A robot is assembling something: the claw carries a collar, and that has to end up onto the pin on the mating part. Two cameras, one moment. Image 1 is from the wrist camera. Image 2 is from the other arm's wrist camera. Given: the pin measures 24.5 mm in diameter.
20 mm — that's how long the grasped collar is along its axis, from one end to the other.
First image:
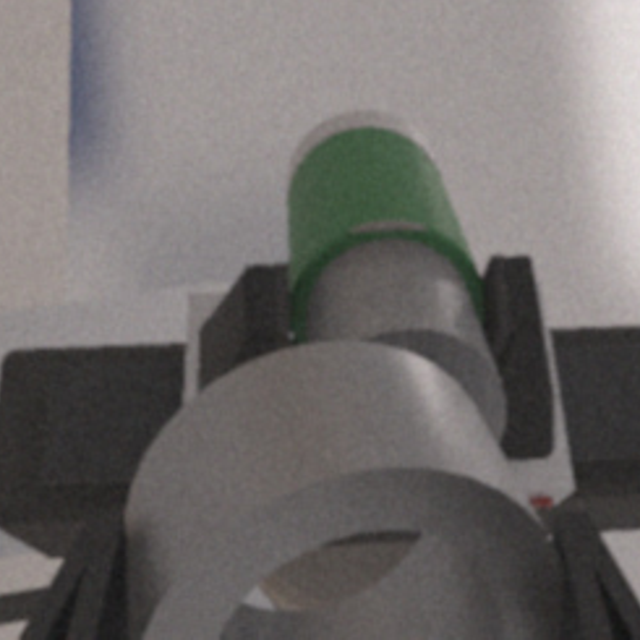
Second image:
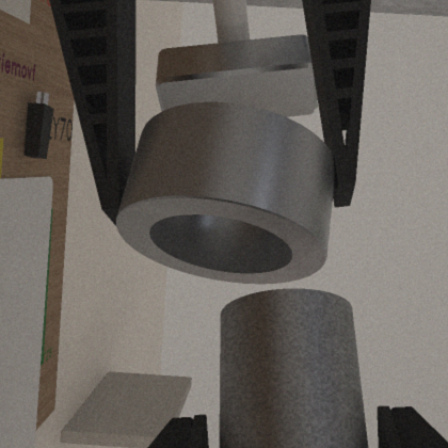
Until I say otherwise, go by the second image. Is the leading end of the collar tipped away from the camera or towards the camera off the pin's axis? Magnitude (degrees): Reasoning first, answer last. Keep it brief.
Leading end at (220, 246)
20 mm back along its center line: (237, 159)
If it were straight, that would be at (221, 162)
The difference has a component of 3.5 px towards the camera
At about 2.6 px/mm, that's 3.5 / 2.6 = 1.3 mm
Its rear end leans asin(1.3 / 20) = 4° that way, so its leading end points away from the camera
Answer: Away, 4°
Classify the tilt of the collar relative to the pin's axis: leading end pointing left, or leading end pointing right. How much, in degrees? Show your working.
Leading end at (220, 246)
20 mm back along its center line: (237, 159)
If it were straight, that would be at (221, 162)
The difference has a component of 16.1 px right
At about 4.67 px/mm, that's 16.1 / 4.67 = 3.4 mm
Its rear end leans asin(3.4 / 20) = 10° that way, so its leading end points left
Answer: Left, 10°
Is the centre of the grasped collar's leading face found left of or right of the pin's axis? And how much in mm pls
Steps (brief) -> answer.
Leading end at (220, 246), pin at (286, 314)
Gap along the axis ≈ 13.9 mm
Pushed straight on, it lands at (220, 315)
Its miss has a component of 66.1 px left
Scale that way ≈ 5.41 px/mm
Offset = 66.1 / 5.41 = 12.2 mm
Answer: Left, 12.2 mm
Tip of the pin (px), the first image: (409, 417)
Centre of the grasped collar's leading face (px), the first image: (315, 505)
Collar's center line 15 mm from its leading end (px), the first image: (347, 614)
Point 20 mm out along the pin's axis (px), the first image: (432, 530)
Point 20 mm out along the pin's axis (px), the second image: (281, 218)
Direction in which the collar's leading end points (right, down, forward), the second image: [-0.14, 0.85, -0.51]
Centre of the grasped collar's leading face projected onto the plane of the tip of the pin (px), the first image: (312, 428)
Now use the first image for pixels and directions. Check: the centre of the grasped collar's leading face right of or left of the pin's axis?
Left
